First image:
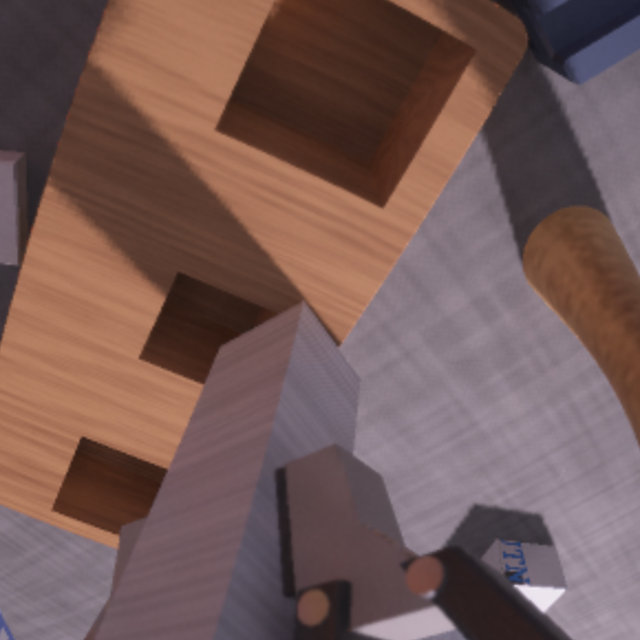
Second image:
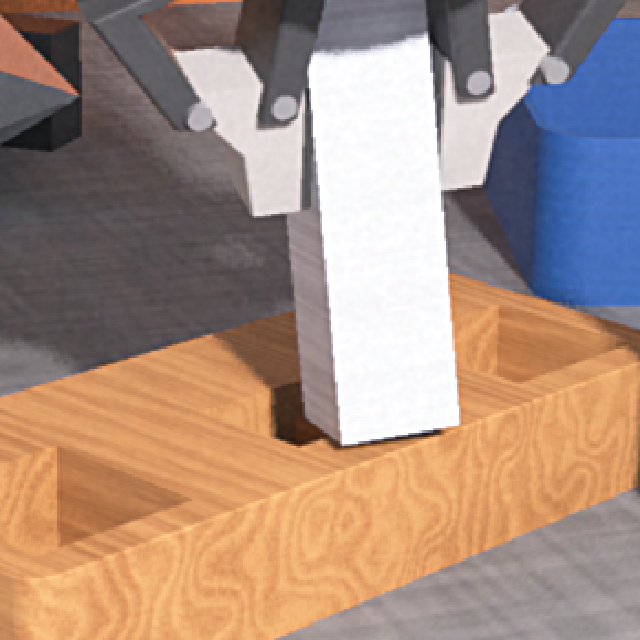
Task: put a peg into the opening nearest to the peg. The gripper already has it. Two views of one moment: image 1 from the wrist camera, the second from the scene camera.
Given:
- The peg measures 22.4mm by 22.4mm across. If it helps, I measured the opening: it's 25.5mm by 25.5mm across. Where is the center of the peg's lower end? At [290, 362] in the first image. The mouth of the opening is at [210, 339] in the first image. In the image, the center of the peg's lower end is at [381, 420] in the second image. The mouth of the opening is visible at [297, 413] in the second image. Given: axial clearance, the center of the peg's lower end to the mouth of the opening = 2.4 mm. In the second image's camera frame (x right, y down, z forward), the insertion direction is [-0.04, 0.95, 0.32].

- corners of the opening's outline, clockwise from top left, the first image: [178, 271], [288, 318], [239, 399], [138, 358]
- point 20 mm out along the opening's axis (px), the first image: [200, 398]
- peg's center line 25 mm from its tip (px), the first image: [271, 436]
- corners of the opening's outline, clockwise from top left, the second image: [201, 412], [296, 381], [393, 414], [298, 447]
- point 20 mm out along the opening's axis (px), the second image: [299, 312]
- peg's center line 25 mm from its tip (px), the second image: [369, 289]
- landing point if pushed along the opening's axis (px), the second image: [380, 432]
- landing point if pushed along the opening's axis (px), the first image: [290, 356]
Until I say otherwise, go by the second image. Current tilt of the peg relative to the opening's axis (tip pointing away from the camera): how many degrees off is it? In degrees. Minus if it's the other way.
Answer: -5
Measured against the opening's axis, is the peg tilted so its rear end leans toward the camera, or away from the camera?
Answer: away
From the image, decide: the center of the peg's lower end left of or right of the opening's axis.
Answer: right
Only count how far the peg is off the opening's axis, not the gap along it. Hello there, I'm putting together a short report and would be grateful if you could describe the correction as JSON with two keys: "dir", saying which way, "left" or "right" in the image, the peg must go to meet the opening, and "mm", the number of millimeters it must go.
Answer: {"dir": "left", "mm": 15.6}
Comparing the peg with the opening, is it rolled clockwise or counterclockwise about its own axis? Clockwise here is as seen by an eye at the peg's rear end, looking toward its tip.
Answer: clockwise
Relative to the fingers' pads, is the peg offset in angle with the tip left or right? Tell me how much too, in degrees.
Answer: 0 deg
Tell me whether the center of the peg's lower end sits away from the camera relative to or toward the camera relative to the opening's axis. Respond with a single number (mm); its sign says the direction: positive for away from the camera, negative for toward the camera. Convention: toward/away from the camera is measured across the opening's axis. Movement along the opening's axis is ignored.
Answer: -9.3
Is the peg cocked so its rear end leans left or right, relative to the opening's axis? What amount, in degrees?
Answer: left, 6 deg
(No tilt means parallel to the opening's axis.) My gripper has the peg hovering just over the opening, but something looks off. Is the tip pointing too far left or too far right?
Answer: Too far right.
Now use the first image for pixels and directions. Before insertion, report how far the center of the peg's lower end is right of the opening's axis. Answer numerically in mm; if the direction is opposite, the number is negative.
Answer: 17.9
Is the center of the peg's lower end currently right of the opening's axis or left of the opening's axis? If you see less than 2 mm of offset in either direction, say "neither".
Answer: right
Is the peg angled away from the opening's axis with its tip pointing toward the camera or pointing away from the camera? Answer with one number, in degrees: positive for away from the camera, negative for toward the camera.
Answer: 2
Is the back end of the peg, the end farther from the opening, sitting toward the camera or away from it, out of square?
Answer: Toward the camera
